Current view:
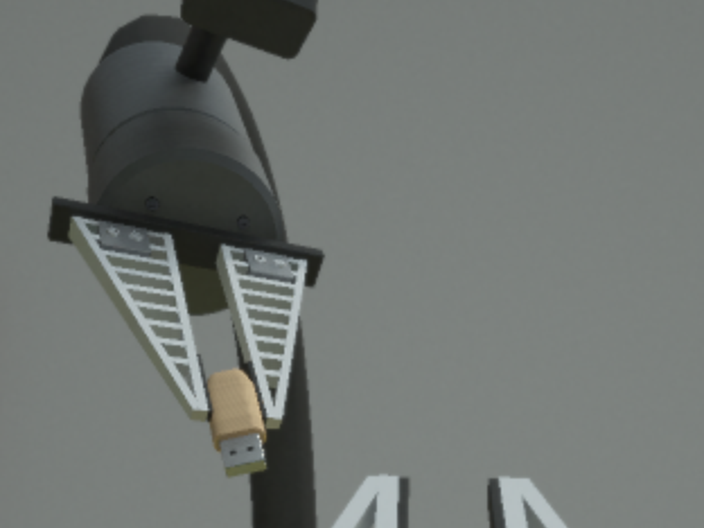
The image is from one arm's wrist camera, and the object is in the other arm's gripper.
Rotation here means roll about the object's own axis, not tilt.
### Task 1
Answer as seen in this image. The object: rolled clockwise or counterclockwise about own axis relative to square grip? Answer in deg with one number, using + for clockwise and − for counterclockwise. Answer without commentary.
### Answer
-25
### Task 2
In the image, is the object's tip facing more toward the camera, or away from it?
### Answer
toward
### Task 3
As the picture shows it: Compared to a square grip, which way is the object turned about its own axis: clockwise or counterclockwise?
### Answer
counterclockwise
